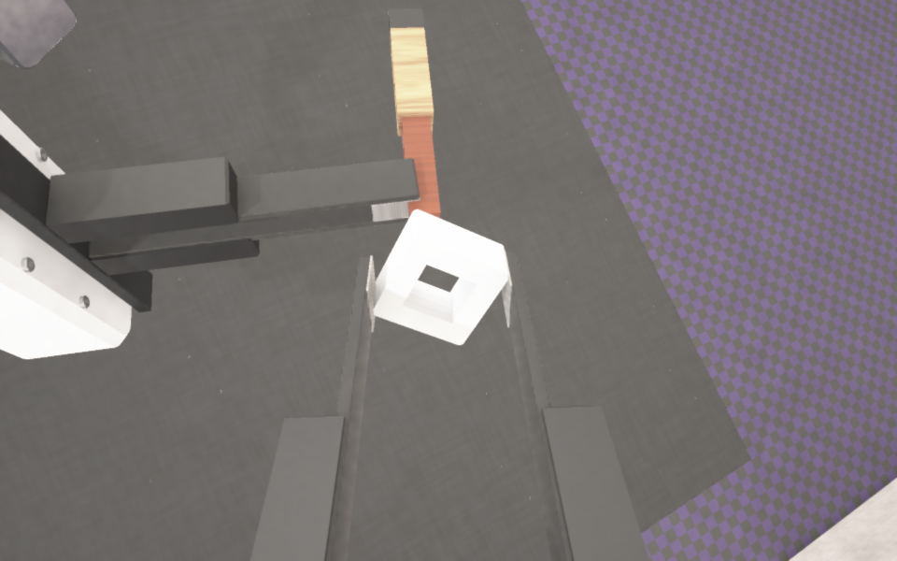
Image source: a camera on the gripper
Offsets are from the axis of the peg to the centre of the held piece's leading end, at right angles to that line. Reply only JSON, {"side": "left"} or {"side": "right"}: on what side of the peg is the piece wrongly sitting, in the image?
{"side": "right"}

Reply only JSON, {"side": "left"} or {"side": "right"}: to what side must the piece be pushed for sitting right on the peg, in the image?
{"side": "left"}

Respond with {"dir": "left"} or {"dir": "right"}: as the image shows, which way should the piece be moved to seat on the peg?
{"dir": "left"}

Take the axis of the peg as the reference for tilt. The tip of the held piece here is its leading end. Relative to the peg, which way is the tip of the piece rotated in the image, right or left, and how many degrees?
Right, 2.6 degrees

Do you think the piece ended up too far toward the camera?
Yes

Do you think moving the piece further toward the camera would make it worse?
Yes

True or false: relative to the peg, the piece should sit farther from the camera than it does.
True

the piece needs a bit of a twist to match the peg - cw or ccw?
ccw

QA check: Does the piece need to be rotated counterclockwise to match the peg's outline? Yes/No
Yes

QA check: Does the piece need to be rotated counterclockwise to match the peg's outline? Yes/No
Yes

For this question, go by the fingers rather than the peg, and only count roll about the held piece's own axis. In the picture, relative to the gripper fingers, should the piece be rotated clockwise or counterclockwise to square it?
It should be rotated counterclockwise.

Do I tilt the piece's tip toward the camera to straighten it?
Yes.

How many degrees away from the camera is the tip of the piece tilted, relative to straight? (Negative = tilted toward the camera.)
30.7°

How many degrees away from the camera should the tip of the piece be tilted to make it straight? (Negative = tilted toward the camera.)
-30.7°
